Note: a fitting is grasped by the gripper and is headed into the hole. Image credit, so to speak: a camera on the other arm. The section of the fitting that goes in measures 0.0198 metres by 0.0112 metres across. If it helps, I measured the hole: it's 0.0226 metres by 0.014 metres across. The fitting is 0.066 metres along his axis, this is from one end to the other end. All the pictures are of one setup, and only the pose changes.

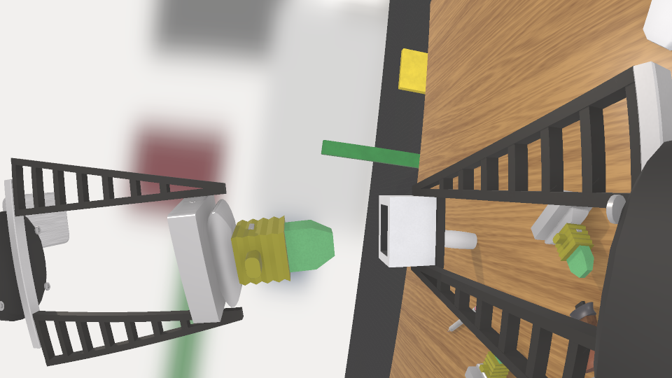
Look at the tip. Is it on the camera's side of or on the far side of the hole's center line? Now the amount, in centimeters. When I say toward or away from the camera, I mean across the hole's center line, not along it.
Camera's side, 0.41 cm
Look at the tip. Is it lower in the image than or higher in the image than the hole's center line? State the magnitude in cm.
Lower, 0.53 cm
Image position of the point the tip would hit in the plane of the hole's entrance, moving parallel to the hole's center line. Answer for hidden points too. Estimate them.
(386, 240)

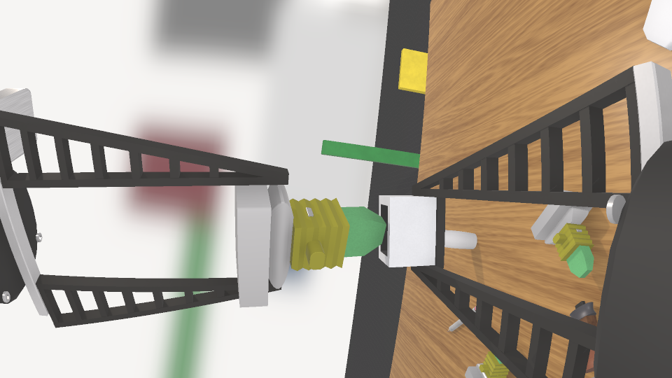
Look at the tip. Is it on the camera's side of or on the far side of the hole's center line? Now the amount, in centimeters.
Camera's side, 0.19 cm
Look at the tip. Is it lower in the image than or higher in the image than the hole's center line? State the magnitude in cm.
Lower, 0.04 cm
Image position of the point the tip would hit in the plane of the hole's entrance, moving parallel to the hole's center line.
(384, 230)

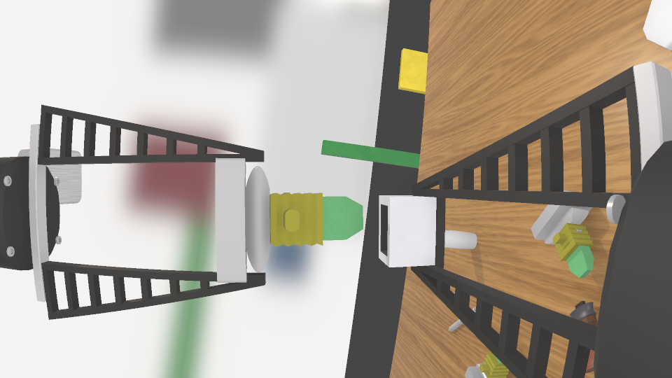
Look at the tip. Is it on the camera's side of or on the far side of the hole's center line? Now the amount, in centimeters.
Far side, 0.33 cm
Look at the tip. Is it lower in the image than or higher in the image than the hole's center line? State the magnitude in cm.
Higher, 0.60 cm
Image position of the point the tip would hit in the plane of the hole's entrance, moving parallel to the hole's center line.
(382, 216)

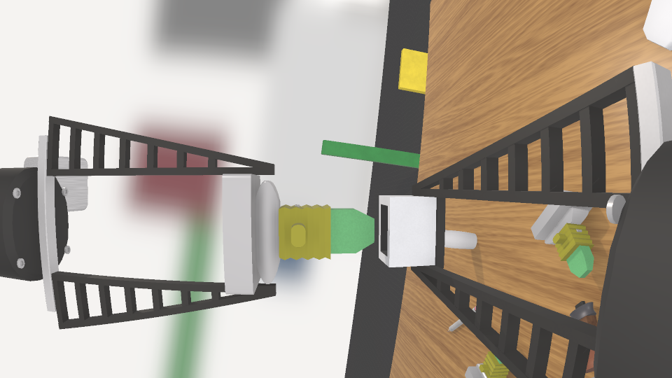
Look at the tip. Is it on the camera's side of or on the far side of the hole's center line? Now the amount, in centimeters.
0.00 cm
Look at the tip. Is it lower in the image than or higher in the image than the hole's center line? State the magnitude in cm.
0.00 cm
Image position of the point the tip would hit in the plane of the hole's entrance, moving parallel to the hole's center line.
(384, 229)

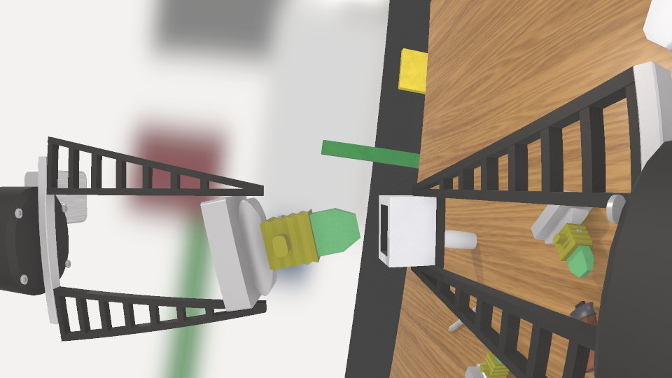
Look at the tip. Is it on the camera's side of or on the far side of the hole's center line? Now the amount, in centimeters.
Far side, 0.20 cm
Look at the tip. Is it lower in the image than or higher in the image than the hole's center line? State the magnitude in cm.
Higher, 0.22 cm
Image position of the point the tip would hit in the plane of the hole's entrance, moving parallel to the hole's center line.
(383, 225)

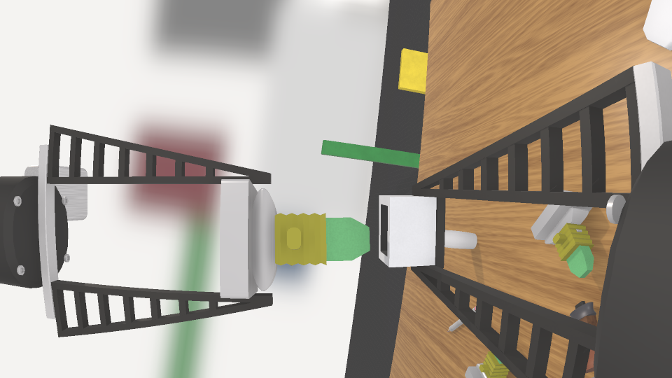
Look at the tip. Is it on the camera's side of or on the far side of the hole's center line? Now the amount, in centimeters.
Far side, 0.25 cm
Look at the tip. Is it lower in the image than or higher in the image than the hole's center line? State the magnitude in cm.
Lower, 0.43 cm
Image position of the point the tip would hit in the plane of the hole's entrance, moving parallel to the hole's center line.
(383, 238)

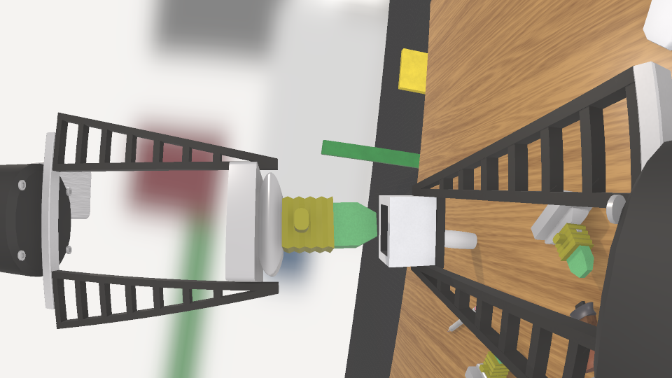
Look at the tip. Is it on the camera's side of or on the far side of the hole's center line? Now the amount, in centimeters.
Far side, 0.09 cm
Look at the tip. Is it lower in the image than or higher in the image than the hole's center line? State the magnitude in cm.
Higher, 0.21 cm
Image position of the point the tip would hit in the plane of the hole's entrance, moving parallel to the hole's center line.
(383, 225)

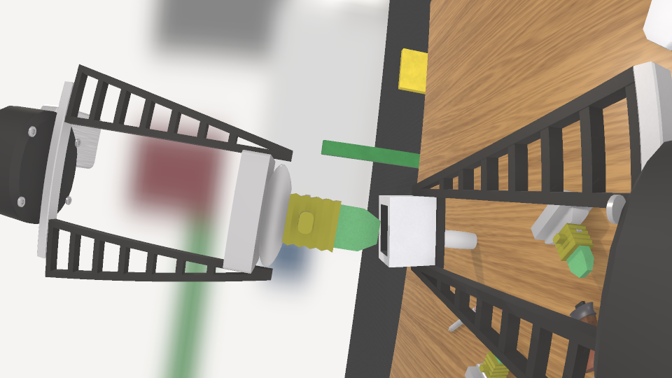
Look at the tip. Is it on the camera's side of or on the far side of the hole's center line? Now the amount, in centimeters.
Far side, 0.21 cm
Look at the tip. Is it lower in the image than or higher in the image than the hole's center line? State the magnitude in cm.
Lower, 0.11 cm
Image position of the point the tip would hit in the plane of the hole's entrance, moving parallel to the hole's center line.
(383, 231)
